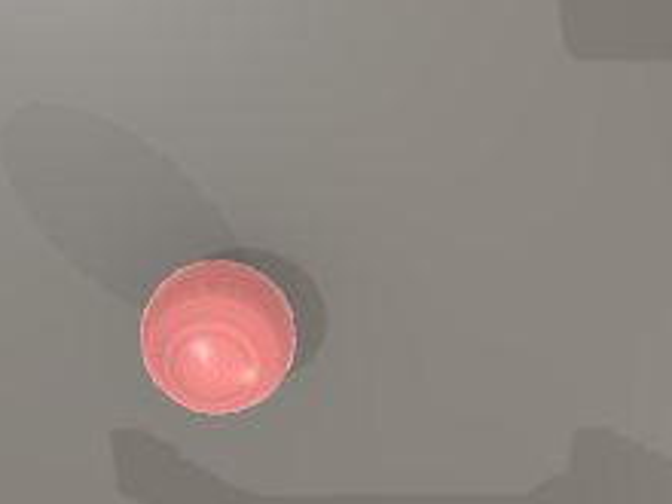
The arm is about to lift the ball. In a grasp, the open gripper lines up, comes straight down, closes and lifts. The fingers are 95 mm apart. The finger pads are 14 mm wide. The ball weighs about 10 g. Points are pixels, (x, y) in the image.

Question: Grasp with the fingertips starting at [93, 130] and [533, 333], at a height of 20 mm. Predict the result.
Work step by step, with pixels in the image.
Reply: Way in: clear.
Between the pads: nothing. They close 8 mm to the side of it.
Answer: The fingers miss it, and close on air.
